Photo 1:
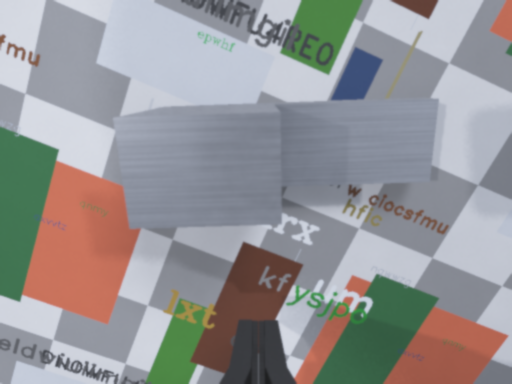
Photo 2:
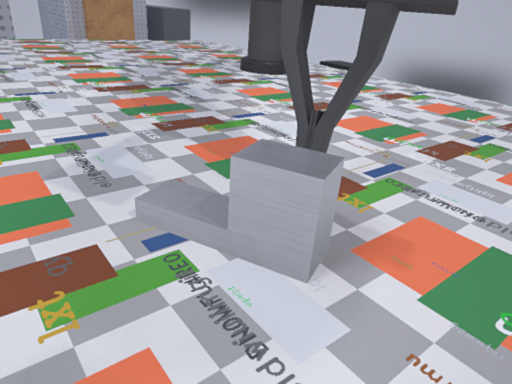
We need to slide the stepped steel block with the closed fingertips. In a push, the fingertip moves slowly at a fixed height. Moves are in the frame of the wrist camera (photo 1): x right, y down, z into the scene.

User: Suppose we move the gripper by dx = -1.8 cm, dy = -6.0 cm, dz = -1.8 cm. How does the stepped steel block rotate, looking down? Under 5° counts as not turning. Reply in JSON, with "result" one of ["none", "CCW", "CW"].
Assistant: {"result": "CW"}

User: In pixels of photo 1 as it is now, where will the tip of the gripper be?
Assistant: [201, 167]

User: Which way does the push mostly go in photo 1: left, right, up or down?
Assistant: up

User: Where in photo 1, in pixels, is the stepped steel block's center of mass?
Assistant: [253, 151]

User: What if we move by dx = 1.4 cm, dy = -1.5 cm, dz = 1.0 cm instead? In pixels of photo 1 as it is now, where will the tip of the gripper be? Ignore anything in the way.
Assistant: [294, 285]
